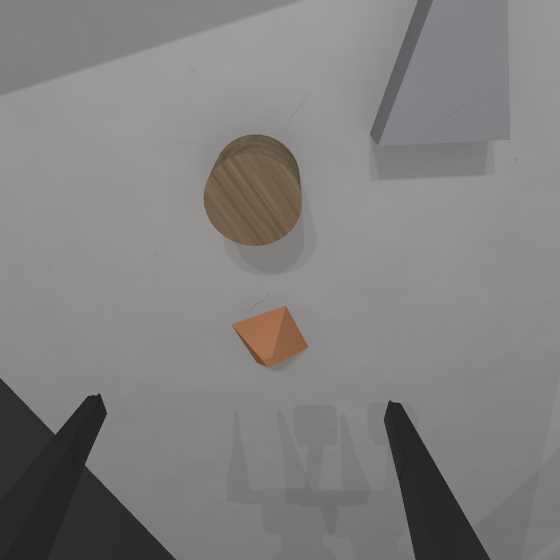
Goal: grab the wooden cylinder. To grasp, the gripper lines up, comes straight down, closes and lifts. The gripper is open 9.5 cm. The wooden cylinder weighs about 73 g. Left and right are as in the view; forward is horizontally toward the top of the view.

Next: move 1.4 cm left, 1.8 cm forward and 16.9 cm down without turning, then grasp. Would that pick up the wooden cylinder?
Yes.

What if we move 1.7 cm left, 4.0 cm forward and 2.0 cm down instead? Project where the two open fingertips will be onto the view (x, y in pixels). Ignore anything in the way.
(45, 271) and (339, 278)

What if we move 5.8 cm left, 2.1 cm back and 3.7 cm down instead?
(18, 364) and (231, 369)
